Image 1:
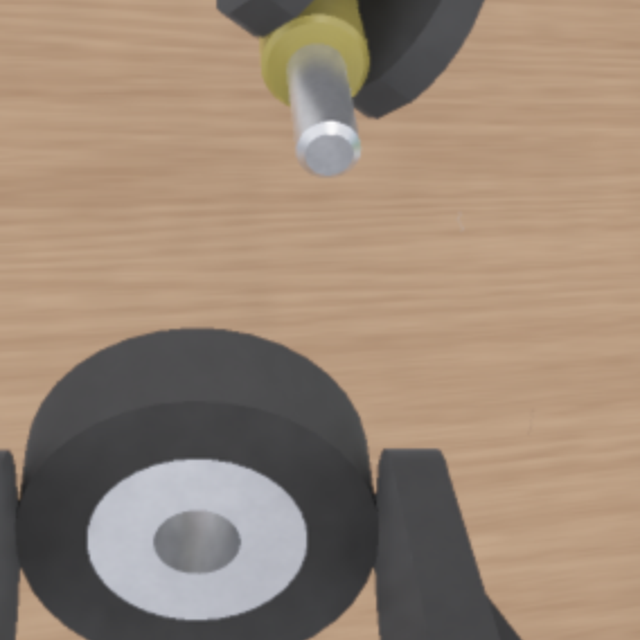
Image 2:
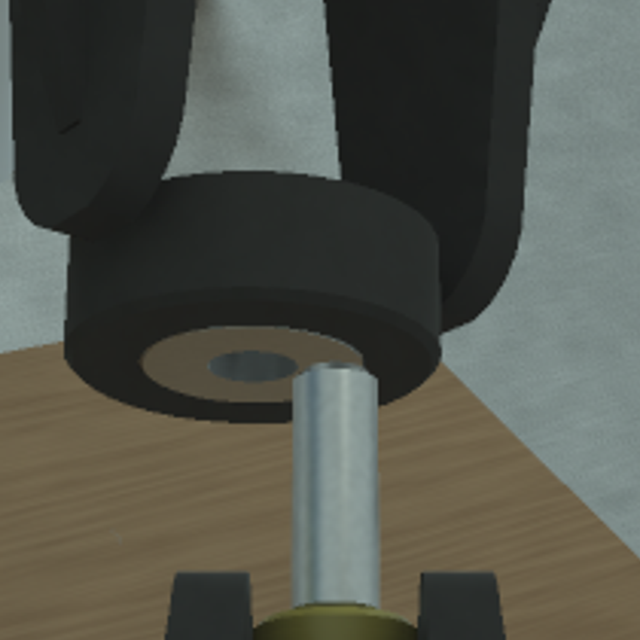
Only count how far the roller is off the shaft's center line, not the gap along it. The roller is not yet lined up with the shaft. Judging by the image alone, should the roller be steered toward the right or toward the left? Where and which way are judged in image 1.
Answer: Toward the right
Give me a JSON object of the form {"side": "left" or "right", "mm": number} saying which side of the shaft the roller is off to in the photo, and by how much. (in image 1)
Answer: {"side": "left", "mm": 14.2}
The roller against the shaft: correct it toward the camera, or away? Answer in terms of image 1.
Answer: toward the camera
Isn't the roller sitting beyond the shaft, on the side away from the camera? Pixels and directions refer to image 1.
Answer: Yes
